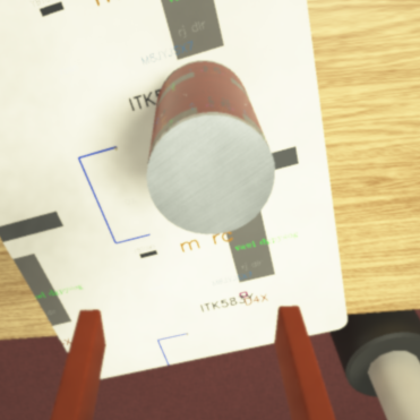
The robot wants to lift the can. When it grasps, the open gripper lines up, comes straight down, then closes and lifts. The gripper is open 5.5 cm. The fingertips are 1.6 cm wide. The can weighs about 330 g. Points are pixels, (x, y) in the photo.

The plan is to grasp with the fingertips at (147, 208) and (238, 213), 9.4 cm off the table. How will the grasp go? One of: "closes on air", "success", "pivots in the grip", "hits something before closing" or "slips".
slips
